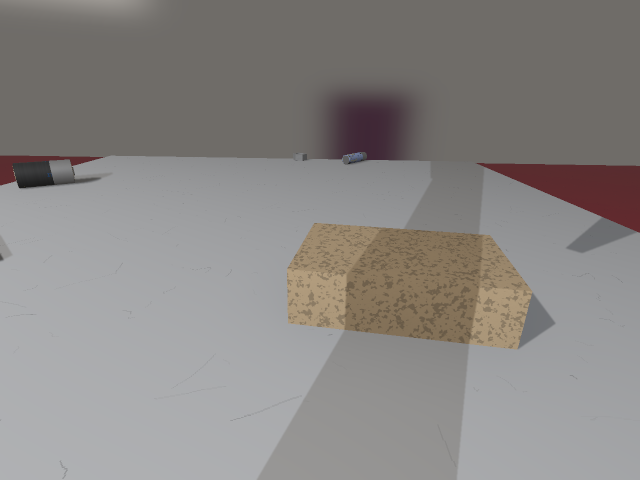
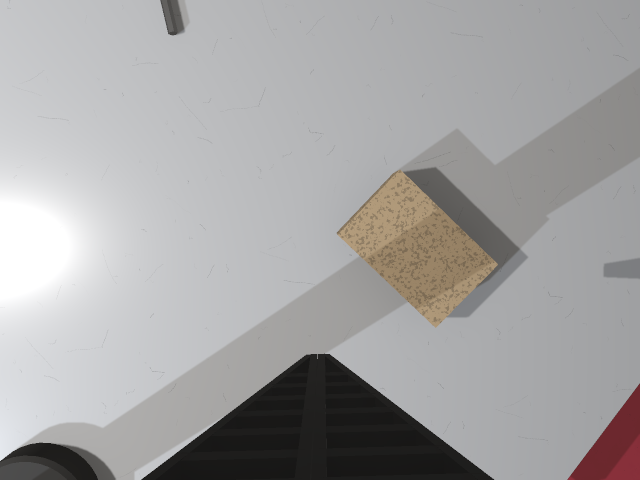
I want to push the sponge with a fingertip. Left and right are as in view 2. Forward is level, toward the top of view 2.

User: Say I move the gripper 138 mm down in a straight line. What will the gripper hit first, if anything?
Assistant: Nothing
